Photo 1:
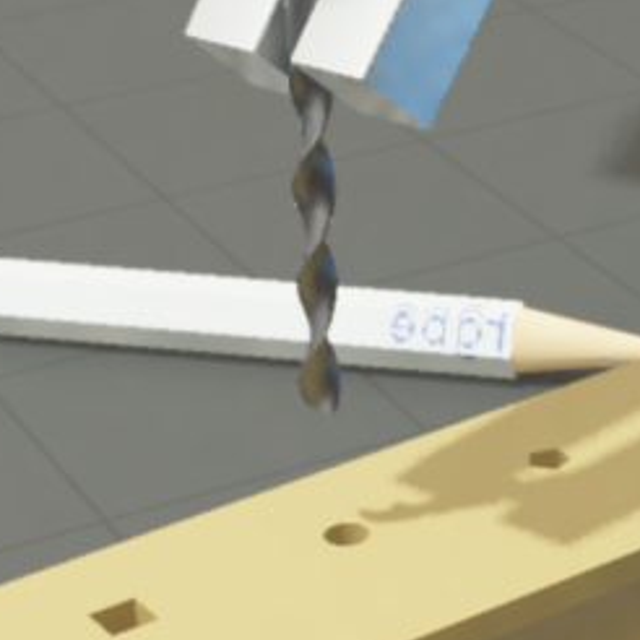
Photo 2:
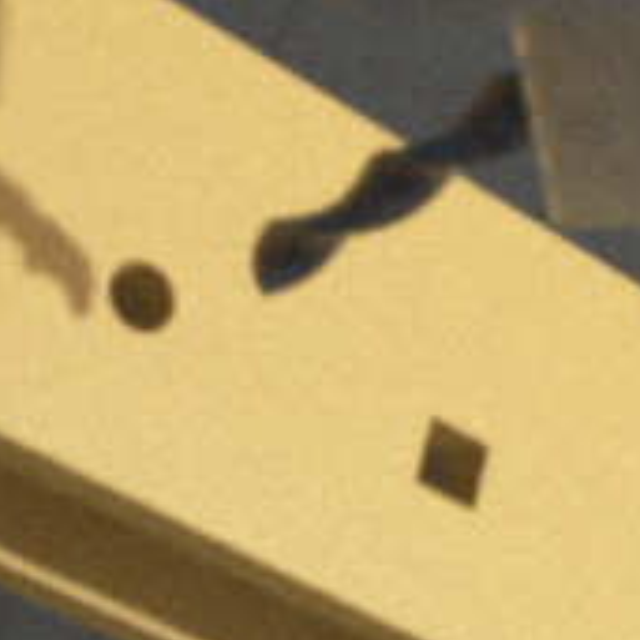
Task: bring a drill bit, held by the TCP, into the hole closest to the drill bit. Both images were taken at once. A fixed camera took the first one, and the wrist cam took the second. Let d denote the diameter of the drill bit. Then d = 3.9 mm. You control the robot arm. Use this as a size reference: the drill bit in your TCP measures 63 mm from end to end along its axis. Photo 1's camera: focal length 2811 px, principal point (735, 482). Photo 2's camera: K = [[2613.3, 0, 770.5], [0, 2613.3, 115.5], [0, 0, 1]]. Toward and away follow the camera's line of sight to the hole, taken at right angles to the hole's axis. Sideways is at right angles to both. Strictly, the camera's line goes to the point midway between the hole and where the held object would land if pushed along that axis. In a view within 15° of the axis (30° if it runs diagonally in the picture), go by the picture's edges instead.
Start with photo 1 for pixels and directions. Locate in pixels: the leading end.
(320, 405)
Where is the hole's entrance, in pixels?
(346, 534)
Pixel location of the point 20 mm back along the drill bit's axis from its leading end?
(314, 209)
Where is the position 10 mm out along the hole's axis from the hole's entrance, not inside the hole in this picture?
(339, 441)
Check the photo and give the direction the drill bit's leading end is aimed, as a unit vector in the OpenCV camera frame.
[-0.05, 0.86, 0.52]
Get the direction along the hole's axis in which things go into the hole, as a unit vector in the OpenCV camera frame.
[-0.01, 0.87, 0.49]
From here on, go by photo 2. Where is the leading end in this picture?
(265, 264)
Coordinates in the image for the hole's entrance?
(142, 296)
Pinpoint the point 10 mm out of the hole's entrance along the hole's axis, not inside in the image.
(235, 244)
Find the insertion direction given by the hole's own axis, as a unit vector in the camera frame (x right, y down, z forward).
[-0.68, 0.34, 0.65]
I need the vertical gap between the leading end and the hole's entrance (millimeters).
13.2
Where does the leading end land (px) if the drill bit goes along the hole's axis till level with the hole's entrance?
(139, 331)
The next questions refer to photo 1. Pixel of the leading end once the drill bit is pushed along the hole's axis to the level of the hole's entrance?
(329, 527)
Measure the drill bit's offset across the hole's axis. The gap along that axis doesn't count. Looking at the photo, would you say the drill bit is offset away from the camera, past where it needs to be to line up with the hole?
Yes
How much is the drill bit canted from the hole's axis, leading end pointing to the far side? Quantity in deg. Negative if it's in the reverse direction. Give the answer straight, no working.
2
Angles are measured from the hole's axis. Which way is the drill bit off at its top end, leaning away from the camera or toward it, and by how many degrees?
Toward the camera, 2°
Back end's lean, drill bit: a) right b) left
a
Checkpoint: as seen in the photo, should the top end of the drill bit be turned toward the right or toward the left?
left
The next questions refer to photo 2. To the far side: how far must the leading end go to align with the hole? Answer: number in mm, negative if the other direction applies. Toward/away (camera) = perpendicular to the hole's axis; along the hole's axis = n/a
1.3
